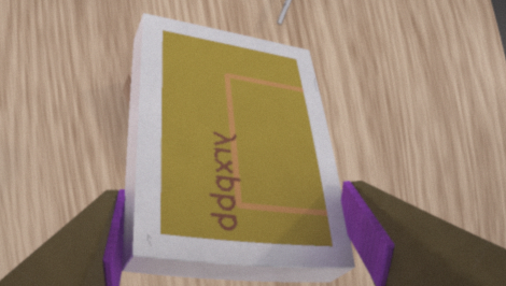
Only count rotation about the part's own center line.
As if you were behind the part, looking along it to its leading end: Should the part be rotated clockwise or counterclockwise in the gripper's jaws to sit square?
Counterclockwise
